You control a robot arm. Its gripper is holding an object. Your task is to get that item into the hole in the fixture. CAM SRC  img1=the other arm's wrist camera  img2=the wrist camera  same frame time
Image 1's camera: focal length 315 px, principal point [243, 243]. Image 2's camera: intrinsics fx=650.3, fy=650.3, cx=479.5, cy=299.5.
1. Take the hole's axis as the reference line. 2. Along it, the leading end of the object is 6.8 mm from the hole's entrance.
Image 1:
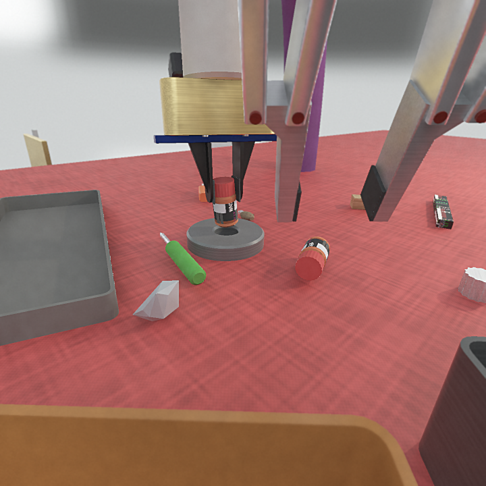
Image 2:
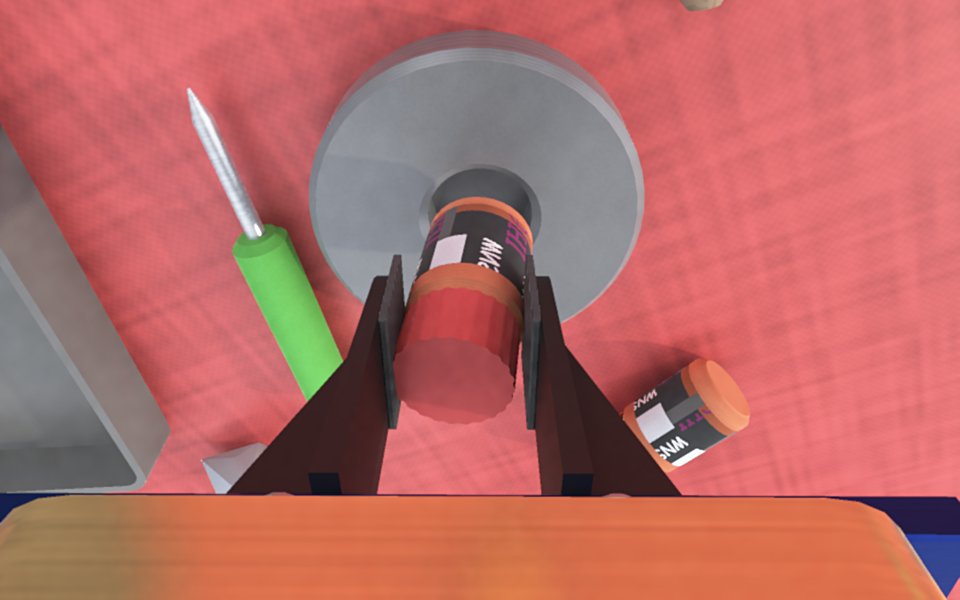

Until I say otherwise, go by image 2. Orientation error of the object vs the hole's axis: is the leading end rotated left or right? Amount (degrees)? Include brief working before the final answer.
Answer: Leading end at [481, 236]
30 mm back along its center line: [461, 334]
If it were straight, that would be at [480, 328]
The difference has a component of 19.4 px left
At about 5.77 px/mm, that's 19.4 / 5.77 = 3.4 mm
Its back end leans asin(3.4 / 30) = 7° that way, so its leading end points right
Answer: Right, 7°

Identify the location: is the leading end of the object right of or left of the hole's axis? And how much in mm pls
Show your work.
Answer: Leading end at [481, 236], hole at [480, 220]
Gap along the axis ≈ 6.8 mm
Pushed straight in, it lands at [481, 220]
Its miss has a component of 1.6 px right
Scale that way ≈ 4.6 px/mm
Offset = 1.6 / 4.6 = 0.3 mm
Answer: Right, 0.3 mm

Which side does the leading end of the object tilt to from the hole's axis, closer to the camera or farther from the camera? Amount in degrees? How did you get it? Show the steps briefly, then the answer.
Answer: Leading end at [481, 236]
30 mm back along its center line: [461, 334]
If it were straight, that would be at [480, 328]
The difference has a component of 6.5 px farther from the camera
At about 4.41 px/mm, that's 6.5 / 4.41 = 1.5 mm
Its back end leans asin(1.5 / 30) = 3° that way, so its leading end points closer to the camera
Answer: Closer, 3°
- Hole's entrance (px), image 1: [226, 229]
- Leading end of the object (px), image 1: [226, 223]
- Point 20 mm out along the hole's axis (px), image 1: [226, 209]
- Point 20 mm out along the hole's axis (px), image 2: [479, 273]
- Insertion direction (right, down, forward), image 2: [0.01, -0.61, 0.79]
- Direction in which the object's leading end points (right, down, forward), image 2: [0.12, -0.64, 0.76]
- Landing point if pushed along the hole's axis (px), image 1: [226, 229]
